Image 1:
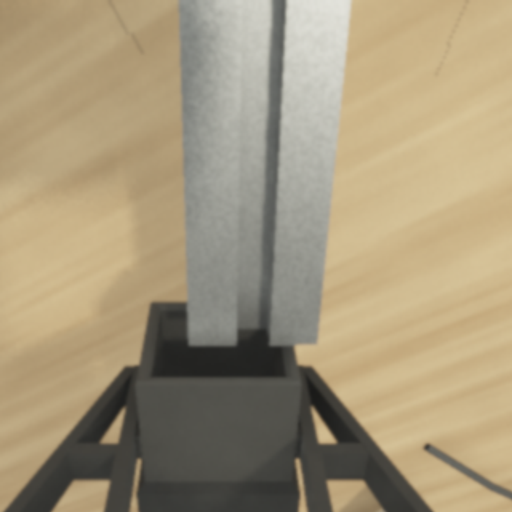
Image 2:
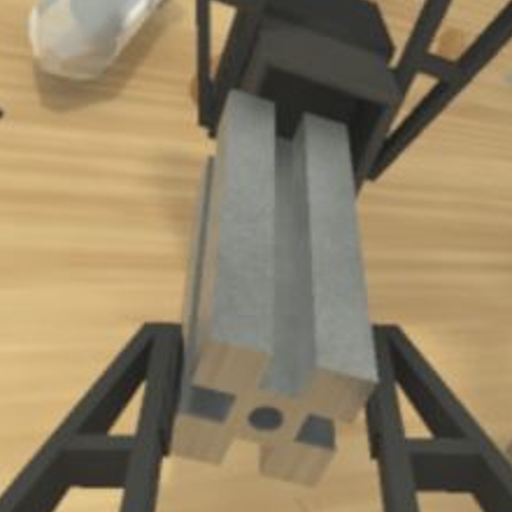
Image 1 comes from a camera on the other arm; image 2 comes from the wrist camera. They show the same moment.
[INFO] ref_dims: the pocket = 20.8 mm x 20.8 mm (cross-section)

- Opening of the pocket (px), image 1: [218, 337]
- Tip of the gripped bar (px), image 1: [249, 317]
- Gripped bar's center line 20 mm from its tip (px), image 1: [253, 198]
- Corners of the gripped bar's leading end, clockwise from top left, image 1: [191, 293], [301, 292], [317, 345], [188, 345]
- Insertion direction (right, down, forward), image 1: [0.00, 0.80, 0.60]
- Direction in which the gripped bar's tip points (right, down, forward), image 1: [0.00, 0.85, 0.53]
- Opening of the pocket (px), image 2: [305, 144]
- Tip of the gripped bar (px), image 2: [269, 158]
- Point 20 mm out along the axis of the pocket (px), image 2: [312, 199]
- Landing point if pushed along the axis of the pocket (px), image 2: [269, 154]
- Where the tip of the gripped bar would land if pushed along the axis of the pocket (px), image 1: [249, 326]

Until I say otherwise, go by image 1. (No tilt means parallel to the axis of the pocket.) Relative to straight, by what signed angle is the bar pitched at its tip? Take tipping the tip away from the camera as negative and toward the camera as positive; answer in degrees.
+5°

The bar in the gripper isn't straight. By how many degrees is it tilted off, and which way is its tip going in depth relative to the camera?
5°, tip toward the camera

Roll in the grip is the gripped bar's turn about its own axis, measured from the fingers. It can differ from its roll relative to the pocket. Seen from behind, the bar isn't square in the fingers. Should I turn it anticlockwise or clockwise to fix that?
anticlockwise

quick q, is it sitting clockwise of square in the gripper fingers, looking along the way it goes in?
yes

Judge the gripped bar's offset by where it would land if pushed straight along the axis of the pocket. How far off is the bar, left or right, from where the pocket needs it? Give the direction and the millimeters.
5 mm right

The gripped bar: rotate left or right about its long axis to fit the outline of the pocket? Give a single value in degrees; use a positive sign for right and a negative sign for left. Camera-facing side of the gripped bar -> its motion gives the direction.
-1

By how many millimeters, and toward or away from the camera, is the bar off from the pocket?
4 mm away from the camera.

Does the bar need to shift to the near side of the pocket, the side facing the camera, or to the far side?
near

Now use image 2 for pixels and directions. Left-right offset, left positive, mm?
6 mm

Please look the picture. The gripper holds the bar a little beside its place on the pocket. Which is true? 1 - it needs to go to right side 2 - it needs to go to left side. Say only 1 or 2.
1
